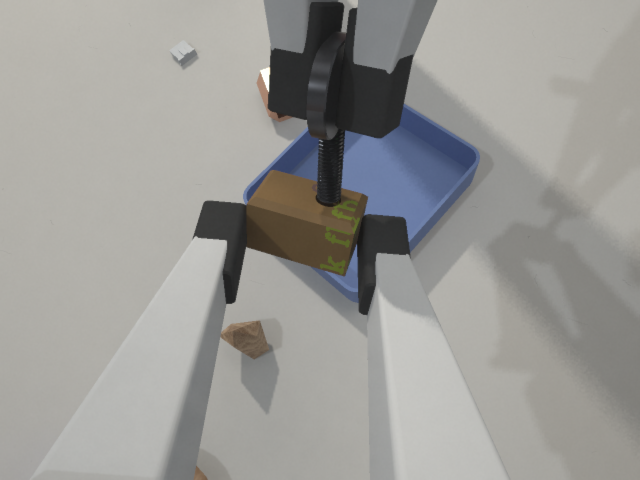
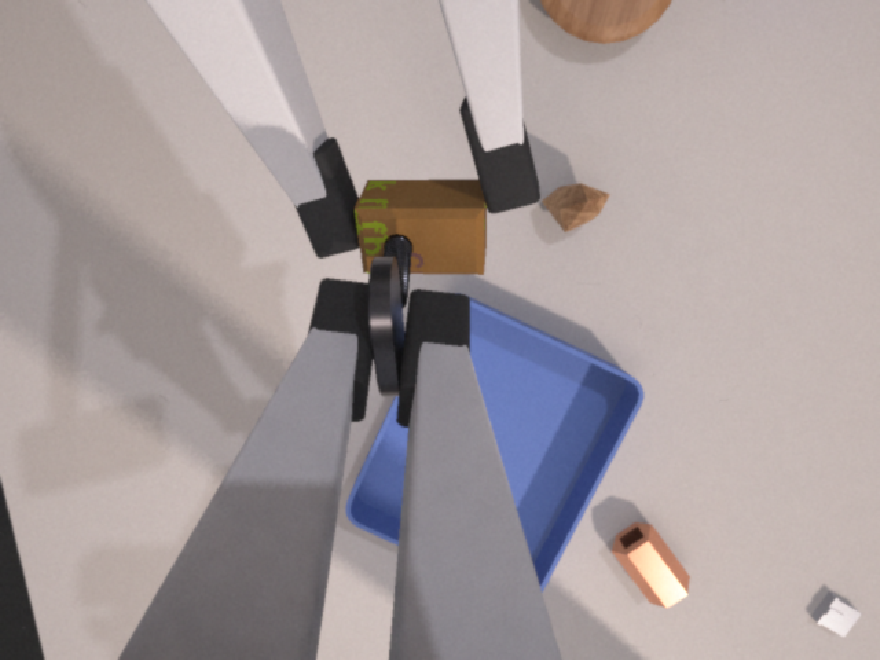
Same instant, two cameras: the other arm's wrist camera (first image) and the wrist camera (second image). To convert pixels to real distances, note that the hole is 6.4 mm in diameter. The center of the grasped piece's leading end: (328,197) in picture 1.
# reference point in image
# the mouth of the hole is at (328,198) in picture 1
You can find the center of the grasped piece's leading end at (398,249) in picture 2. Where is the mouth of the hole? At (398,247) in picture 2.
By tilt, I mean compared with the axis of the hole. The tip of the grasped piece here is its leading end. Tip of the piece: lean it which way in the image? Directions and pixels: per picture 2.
Right
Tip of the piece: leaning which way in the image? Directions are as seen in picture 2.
Left
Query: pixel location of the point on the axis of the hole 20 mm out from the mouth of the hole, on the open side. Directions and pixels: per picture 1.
(339,125)
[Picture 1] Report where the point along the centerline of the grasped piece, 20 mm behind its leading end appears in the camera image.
(332,121)
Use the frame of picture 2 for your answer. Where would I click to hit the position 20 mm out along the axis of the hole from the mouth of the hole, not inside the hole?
(382,299)
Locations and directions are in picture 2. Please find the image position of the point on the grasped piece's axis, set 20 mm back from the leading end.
(391,303)
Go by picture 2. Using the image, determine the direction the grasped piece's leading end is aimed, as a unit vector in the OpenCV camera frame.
[0.02, -0.60, 0.80]
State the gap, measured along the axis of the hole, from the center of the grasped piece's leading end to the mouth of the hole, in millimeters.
0.4 mm
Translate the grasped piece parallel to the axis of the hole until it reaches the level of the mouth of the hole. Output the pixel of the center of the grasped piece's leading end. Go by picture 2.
(398,248)
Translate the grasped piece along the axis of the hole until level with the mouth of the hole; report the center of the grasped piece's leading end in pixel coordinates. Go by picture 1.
(328,198)
